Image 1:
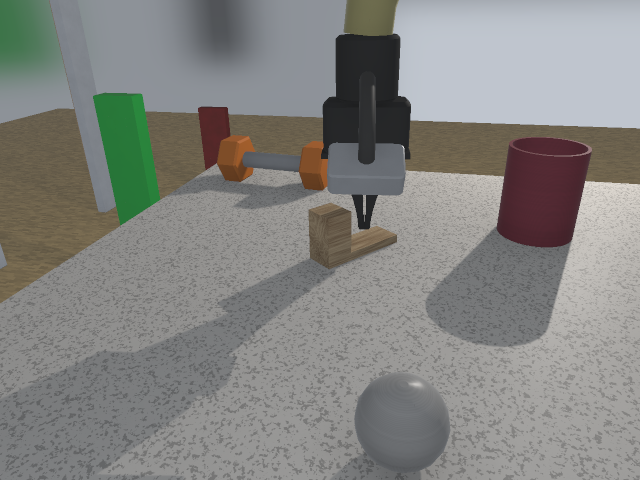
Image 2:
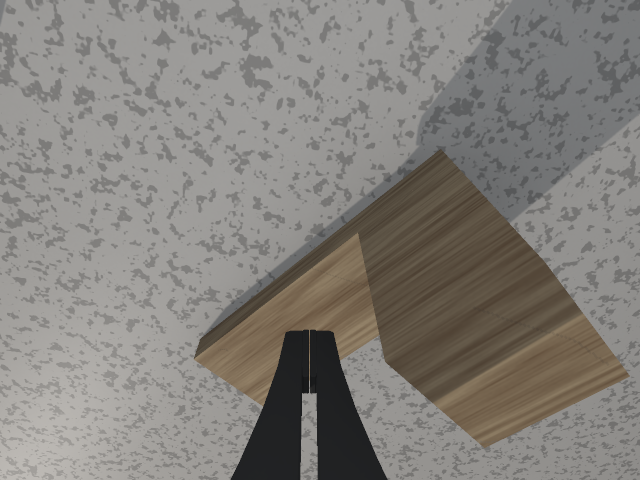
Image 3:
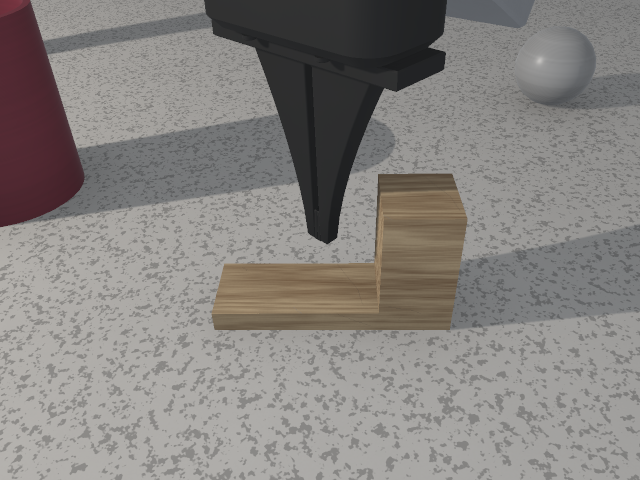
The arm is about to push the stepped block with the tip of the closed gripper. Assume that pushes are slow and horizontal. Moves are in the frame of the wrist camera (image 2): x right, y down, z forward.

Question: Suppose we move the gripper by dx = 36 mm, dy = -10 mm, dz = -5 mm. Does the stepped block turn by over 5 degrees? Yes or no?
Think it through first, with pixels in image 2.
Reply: The push goes from (309, 337) to (459, 300).
In image 2, it goes mostly right.
The center of mass is at (406, 293). Projected to the push's height, it's at (411, 310).
The push's line passes through the center of mass.
Pushing right, through the center of mass, slides it with almost no turn.
Answer: No
